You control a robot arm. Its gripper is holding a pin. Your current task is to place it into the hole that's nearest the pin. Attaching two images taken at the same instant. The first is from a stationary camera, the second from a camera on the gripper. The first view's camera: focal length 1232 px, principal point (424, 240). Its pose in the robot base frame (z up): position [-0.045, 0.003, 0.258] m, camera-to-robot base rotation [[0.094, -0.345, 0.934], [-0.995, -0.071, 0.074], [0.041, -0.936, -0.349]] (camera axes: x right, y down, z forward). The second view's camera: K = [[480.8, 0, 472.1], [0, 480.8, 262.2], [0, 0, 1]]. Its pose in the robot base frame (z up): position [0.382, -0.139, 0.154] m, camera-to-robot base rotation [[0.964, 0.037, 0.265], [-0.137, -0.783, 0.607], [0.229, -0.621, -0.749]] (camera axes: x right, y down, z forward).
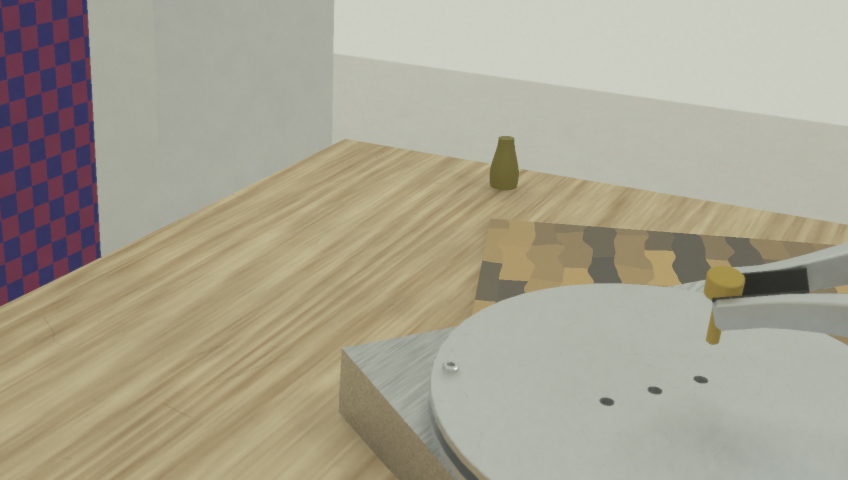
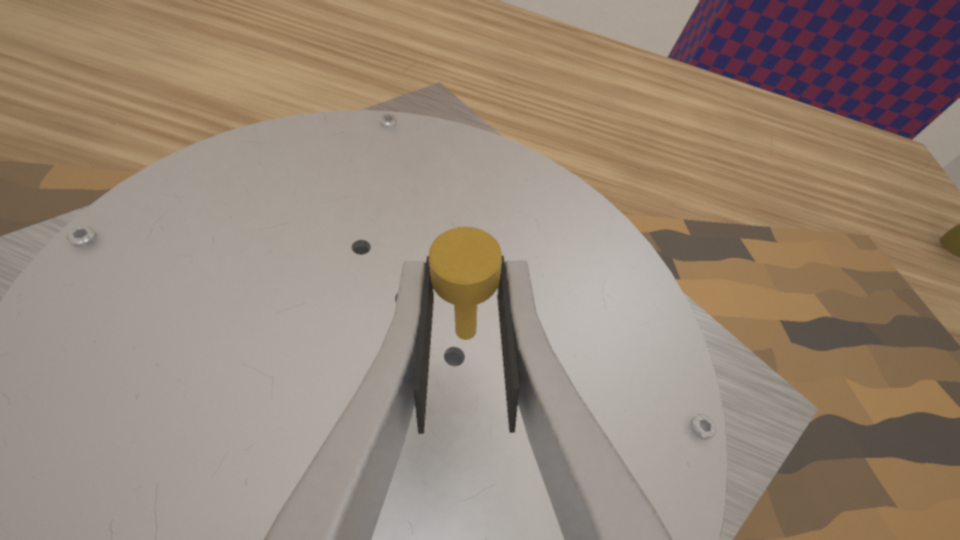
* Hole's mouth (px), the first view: (700, 379)
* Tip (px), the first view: (712, 342)
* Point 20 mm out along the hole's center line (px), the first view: (709, 336)
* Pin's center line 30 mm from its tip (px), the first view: (725, 281)
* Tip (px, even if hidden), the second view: (465, 331)
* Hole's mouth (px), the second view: (454, 356)
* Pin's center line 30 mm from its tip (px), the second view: (465, 260)
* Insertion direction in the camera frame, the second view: [-0.16, 0.58, 0.80]
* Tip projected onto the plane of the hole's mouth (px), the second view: (456, 361)
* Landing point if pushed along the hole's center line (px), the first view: (704, 379)
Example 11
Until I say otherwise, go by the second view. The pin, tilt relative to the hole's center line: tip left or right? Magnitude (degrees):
Right, 9°
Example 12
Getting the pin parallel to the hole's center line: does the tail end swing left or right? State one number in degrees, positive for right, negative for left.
9
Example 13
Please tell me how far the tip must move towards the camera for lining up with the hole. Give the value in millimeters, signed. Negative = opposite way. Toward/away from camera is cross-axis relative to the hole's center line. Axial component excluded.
-1
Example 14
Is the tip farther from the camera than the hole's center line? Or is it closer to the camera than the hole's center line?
Closer
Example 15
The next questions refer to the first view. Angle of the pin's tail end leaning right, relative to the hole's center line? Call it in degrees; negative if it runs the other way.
0
